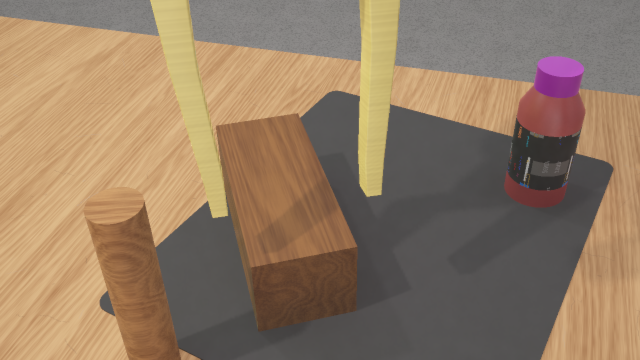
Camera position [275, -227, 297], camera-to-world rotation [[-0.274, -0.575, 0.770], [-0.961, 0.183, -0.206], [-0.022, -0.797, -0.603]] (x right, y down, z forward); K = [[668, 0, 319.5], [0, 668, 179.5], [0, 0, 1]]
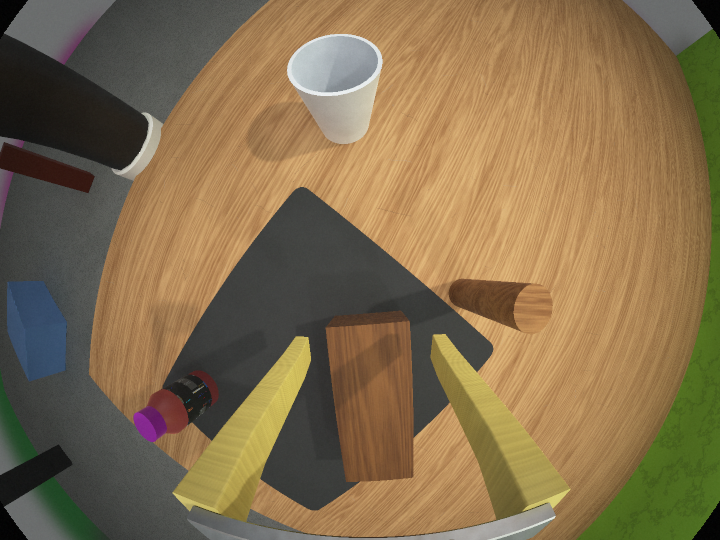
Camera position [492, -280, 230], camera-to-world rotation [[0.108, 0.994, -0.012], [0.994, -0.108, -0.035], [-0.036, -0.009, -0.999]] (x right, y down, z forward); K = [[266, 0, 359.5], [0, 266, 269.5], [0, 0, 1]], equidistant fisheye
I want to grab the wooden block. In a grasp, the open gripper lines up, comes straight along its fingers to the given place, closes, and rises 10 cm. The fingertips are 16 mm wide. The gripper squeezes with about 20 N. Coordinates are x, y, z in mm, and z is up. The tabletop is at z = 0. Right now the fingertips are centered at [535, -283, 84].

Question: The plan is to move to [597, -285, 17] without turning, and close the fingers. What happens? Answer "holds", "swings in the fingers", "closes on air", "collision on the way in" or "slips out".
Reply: holds

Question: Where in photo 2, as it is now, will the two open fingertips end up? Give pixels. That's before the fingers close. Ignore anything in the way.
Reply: [334, 393] and [415, 392]

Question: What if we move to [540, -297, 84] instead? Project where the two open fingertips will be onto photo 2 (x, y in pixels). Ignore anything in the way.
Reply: [288, 357] and [408, 358]

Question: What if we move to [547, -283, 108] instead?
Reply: [303, 383] and [443, 381]

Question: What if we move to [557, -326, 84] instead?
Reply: [250, 382] and [361, 389]

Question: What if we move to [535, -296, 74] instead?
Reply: [294, 345] and [408, 345]

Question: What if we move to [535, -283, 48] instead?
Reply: [321, 334] and [419, 332]

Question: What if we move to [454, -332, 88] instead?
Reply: [220, 221] and [331, 213]

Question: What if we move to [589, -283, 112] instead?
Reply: [315, 452] and [444, 449]

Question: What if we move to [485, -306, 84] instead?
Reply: [262, 266] and [383, 263]
